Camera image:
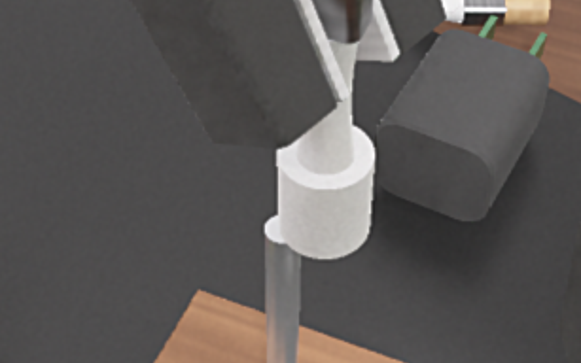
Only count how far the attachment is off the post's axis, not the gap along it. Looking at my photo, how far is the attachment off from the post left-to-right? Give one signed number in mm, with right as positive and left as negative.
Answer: +5.6 mm
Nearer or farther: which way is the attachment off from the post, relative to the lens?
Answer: Nearer
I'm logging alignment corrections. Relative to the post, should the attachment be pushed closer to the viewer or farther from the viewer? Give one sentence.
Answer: It should be pushed farther from the viewer.
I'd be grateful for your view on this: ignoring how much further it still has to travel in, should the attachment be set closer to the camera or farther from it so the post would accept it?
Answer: farther
